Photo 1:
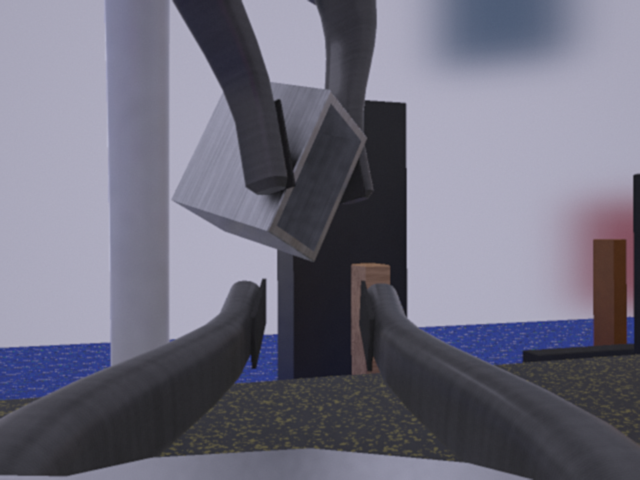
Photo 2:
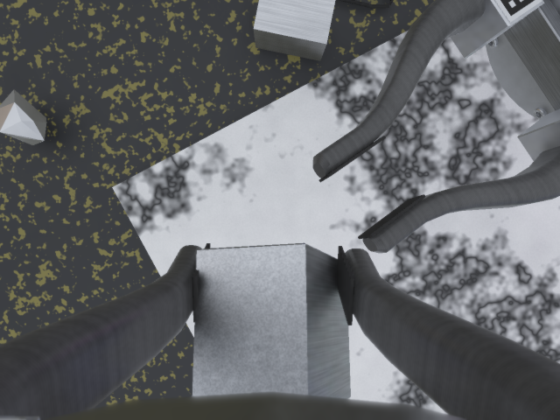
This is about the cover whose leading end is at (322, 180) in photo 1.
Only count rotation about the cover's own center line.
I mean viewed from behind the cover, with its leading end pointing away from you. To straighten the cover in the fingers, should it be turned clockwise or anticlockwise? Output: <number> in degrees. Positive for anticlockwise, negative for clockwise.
-20
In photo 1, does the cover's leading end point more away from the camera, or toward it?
toward
